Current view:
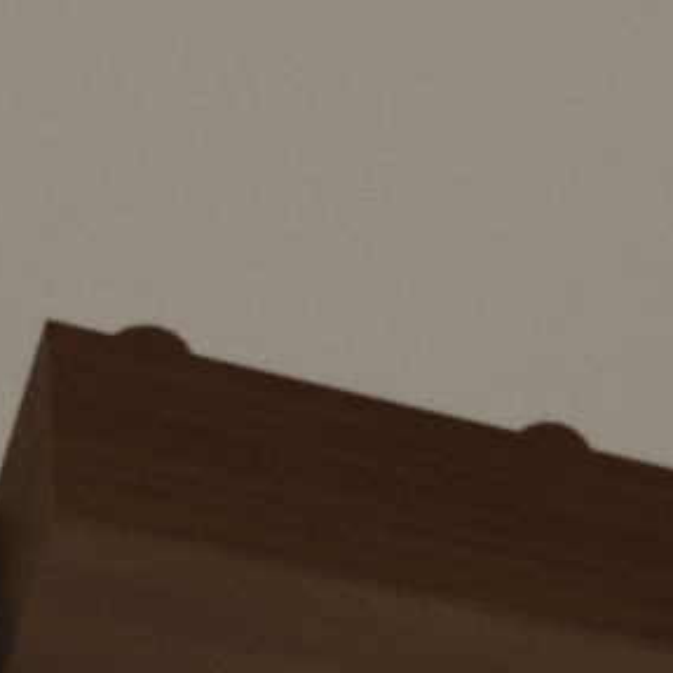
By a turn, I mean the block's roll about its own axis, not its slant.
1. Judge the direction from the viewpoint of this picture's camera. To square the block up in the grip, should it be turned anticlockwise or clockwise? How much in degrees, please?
anticlockwise, 18.5°
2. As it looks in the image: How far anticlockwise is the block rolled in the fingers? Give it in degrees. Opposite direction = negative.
-18.5
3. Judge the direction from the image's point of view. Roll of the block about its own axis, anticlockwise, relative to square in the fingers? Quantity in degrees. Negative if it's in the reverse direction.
-18.5
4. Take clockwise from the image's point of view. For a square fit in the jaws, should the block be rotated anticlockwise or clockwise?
anticlockwise
